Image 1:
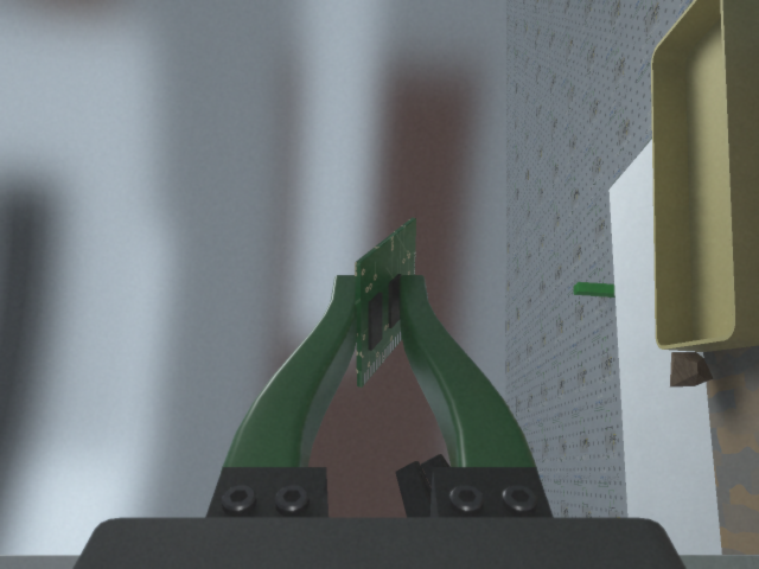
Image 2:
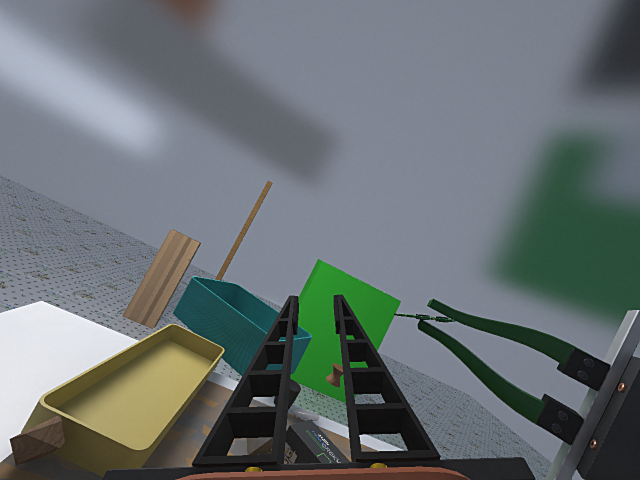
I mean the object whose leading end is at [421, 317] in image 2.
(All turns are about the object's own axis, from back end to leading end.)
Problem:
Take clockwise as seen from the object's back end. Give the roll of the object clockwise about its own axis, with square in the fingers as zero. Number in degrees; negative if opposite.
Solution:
24
